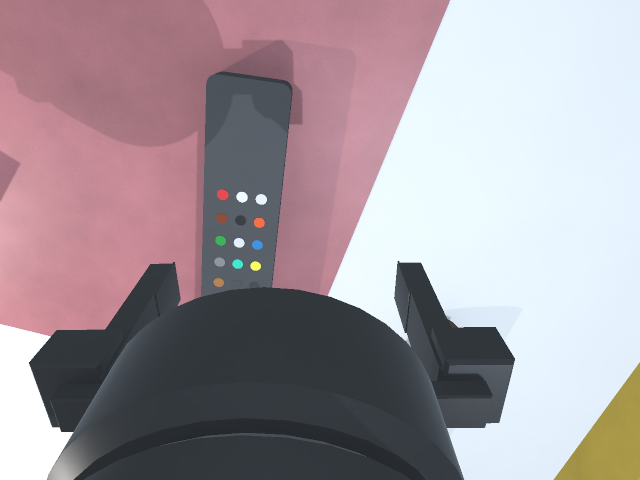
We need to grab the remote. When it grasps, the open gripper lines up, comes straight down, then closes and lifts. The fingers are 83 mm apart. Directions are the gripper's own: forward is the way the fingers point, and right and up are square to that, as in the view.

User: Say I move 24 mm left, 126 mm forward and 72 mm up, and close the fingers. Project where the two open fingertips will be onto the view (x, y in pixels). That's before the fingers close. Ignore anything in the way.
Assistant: (178, 57) and (325, 57)

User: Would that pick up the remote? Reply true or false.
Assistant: false

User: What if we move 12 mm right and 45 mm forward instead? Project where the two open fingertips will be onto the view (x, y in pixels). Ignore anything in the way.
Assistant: (230, 231) and (405, 230)

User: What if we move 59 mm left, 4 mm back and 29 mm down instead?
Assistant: (36, 348) and (245, 347)

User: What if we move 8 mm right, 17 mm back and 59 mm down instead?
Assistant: (206, 429) and (411, 427)

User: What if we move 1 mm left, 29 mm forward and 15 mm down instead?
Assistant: (198, 276) and (380, 275)
